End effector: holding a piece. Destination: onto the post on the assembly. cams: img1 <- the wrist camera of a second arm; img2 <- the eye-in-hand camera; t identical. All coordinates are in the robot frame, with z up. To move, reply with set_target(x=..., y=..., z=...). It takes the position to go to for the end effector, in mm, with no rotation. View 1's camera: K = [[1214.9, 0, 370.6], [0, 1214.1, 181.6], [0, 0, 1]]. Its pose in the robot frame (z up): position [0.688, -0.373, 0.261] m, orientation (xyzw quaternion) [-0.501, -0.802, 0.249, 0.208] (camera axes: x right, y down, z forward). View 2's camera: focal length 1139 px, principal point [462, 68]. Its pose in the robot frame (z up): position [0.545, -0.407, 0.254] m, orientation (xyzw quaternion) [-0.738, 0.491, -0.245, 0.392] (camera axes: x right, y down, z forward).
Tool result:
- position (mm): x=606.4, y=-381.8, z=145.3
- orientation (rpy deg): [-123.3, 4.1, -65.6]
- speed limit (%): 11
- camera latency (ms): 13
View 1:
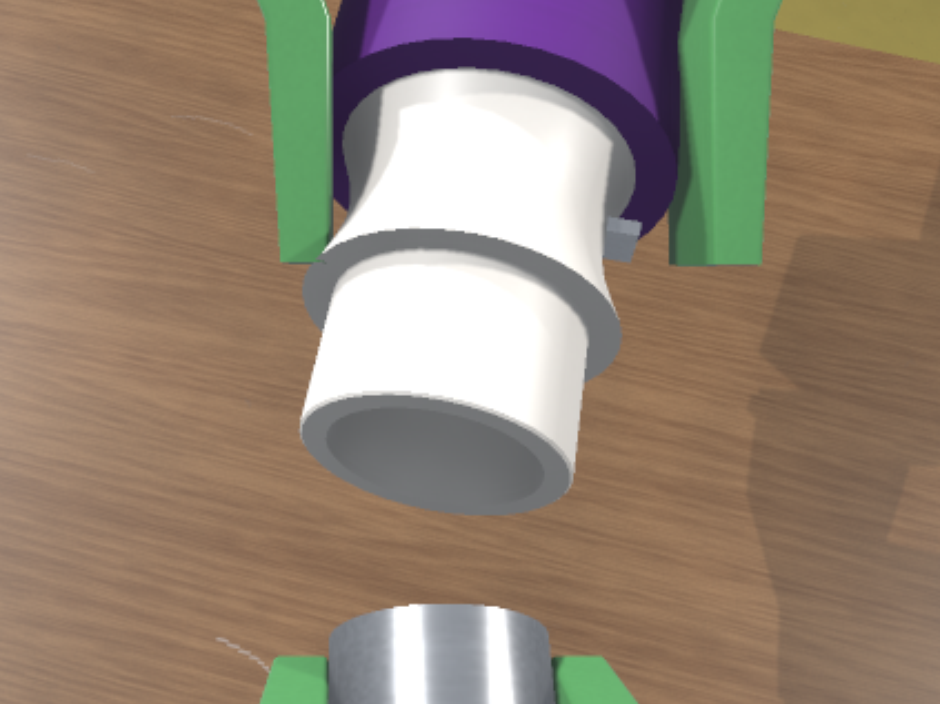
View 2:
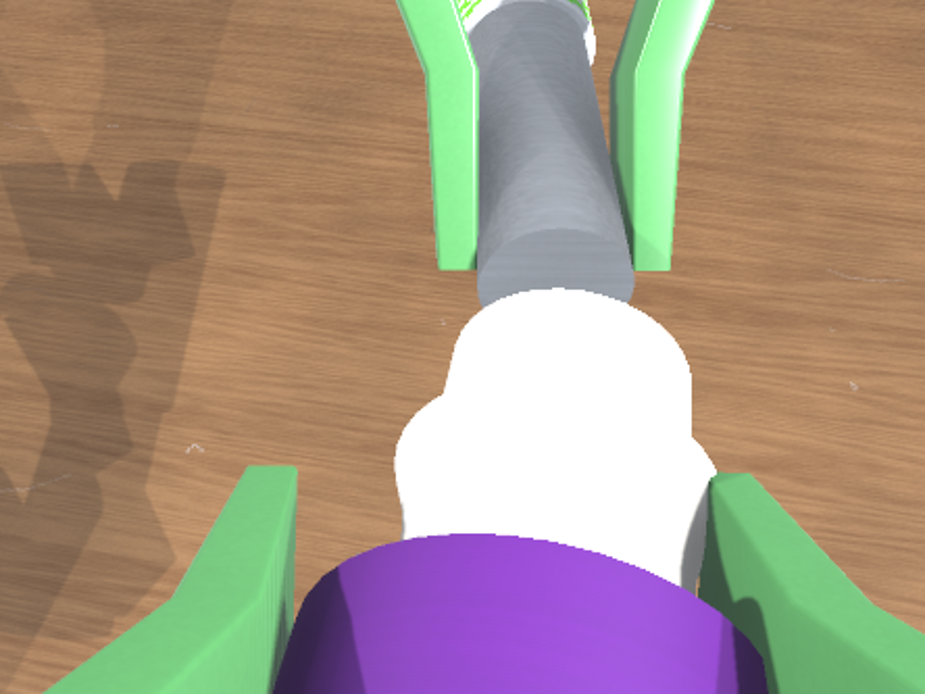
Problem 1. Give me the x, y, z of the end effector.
x=606.4, y=-381.8, z=145.3

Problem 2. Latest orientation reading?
[-123.3, 4.1, -65.6]

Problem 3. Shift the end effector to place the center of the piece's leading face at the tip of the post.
set_target(x=622.1, y=-374.4, z=142.6)
